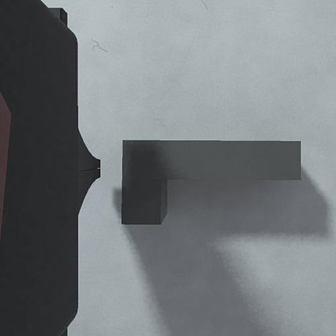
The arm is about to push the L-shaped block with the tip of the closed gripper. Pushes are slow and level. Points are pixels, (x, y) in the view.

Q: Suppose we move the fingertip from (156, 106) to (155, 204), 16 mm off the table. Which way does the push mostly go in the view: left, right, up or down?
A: down

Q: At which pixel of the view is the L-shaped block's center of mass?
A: (197, 167)

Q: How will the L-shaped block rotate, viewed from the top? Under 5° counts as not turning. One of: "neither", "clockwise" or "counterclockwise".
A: counterclockwise
